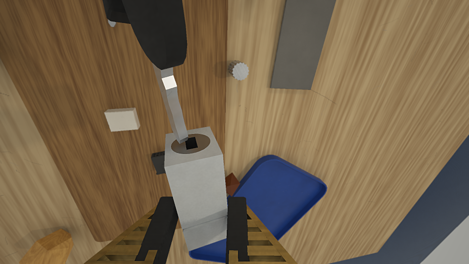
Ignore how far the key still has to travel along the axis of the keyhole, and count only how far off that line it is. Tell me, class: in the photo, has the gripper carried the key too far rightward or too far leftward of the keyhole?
It has carried it too far leftward.
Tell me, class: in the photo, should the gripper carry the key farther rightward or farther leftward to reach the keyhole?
It should carry it farther rightward.
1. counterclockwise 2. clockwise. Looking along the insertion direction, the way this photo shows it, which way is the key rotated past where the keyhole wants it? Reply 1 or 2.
1
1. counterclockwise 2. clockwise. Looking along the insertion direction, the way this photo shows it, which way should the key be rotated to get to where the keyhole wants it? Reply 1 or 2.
2
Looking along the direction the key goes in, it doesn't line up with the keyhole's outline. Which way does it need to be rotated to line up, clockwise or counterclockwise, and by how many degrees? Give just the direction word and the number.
clockwise 19
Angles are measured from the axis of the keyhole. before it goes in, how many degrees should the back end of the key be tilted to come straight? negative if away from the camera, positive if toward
-17°
